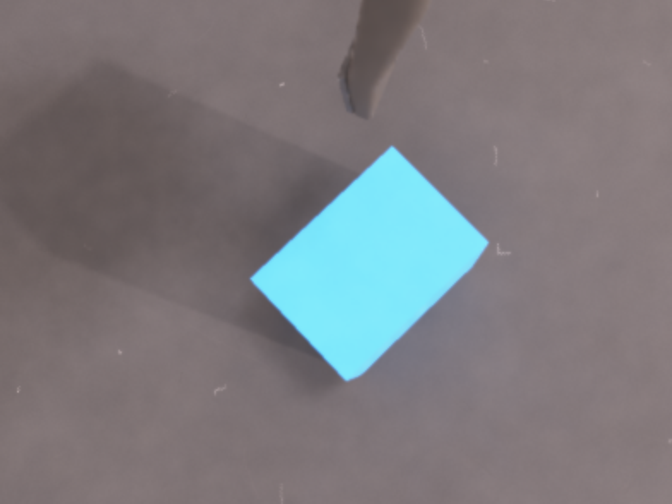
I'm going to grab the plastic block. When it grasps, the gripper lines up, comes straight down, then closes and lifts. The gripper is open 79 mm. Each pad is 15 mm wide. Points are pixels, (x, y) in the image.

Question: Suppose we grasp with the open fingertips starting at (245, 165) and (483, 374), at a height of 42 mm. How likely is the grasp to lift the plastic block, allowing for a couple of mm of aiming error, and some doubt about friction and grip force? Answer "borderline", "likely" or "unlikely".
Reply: borderline
